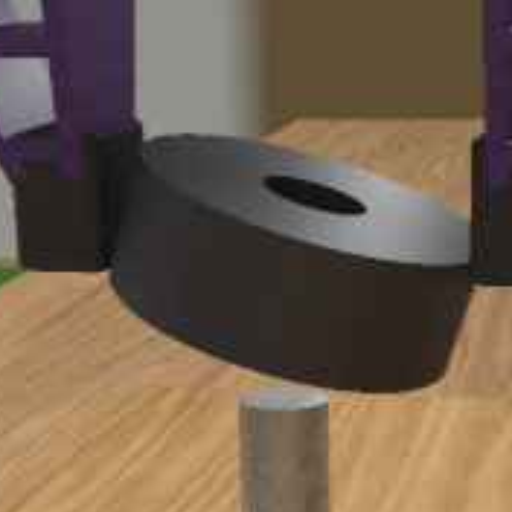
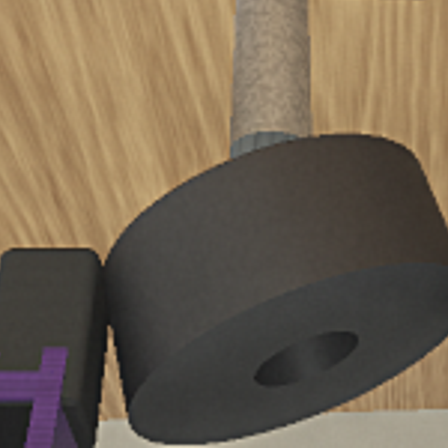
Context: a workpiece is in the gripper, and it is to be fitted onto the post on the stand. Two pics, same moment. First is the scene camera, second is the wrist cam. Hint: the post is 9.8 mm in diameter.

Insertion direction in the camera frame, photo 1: [0.03, 0.95, 0.32]
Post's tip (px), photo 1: (283, 398)
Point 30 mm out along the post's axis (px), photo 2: (267, 447)
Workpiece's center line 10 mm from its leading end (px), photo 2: (295, 320)
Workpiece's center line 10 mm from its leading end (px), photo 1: (304, 231)
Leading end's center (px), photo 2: (267, 228)
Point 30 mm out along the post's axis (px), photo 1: (278, 115)
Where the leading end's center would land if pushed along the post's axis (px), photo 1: (279, 399)
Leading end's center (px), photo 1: (278, 319)

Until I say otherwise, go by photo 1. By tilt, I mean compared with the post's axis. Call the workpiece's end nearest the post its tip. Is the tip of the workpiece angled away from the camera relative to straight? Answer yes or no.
yes
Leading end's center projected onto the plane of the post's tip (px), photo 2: (268, 155)

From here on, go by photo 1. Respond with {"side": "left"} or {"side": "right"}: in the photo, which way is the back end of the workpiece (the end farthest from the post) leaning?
{"side": "right"}

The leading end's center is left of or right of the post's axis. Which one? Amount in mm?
Left, 0.4 mm
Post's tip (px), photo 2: (270, 152)

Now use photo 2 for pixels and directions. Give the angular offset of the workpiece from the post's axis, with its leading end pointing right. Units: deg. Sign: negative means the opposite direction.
-18

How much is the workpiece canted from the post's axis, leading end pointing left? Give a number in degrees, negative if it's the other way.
18
